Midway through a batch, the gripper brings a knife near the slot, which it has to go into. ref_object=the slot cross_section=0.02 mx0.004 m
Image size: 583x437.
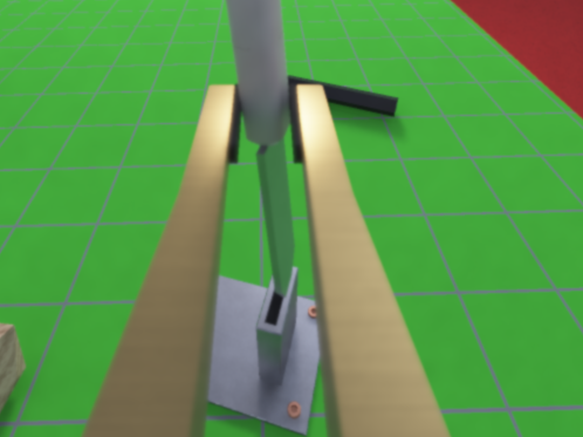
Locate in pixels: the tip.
x=287, y=285

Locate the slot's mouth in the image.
x=278, y=295

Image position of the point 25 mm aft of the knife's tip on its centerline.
x=280, y=225

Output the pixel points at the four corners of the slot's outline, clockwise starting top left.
x=280, y=268, x=290, y=271, x=276, y=326, x=264, y=322

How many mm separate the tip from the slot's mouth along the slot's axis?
10.9 mm

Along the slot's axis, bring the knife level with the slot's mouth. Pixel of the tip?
x=287, y=304

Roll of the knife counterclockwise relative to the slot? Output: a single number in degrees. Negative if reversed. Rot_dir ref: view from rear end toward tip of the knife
1

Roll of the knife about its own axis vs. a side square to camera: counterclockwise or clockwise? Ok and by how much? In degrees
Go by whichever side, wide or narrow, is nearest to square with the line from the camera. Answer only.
19° clockwise

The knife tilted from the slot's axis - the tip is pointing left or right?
right

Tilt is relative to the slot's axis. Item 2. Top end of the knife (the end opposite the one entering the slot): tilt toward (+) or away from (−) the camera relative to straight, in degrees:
-7°

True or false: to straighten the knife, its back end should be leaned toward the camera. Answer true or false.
true

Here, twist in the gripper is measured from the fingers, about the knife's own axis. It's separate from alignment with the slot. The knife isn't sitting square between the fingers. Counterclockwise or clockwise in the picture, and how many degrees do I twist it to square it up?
Counterclockwise, 16°

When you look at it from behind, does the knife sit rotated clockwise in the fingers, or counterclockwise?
clockwise

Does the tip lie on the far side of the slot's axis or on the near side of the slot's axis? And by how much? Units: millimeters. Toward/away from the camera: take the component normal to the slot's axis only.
2.9 mm to the near side

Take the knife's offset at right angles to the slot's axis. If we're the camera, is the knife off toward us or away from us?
toward us
